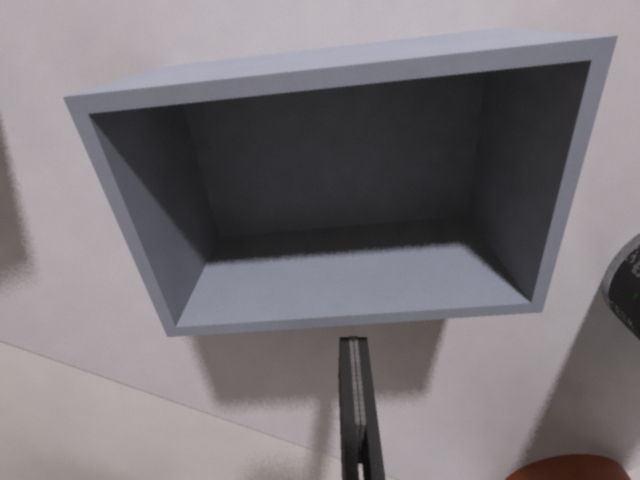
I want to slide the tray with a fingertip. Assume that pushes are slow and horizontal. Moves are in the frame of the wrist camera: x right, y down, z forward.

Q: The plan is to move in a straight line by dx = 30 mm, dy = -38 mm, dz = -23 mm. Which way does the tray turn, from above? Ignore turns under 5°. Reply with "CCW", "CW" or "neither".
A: CCW
